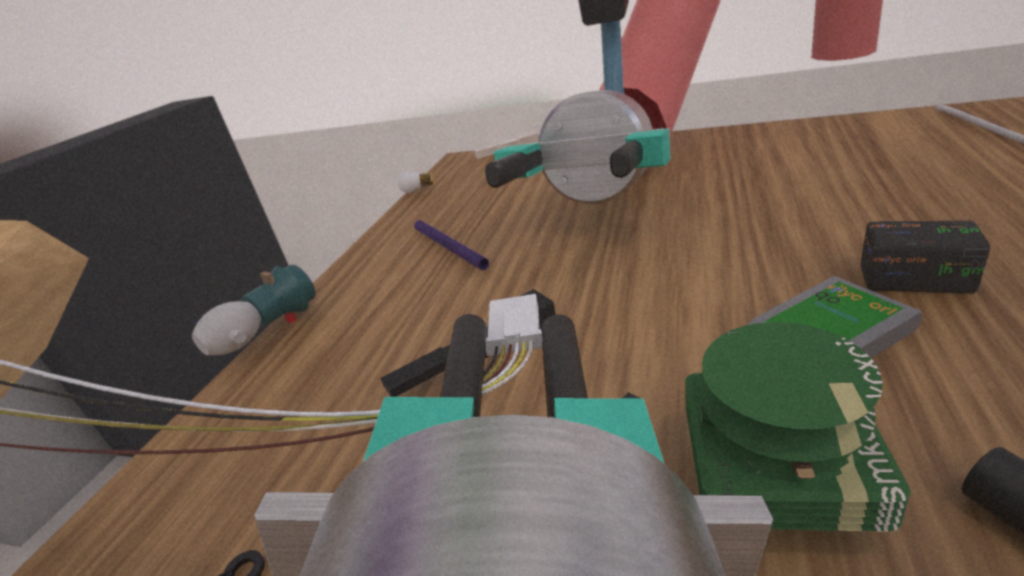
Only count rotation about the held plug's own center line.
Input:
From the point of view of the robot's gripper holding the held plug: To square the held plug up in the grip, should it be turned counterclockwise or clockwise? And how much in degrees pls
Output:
clockwise, 10.5°
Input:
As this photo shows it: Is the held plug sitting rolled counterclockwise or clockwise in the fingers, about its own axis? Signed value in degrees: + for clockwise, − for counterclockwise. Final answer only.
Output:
-10.5
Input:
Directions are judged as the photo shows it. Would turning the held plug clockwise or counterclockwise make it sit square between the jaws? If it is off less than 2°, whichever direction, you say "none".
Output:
clockwise
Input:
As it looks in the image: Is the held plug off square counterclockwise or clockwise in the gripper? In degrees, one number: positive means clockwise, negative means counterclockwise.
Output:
-10.5
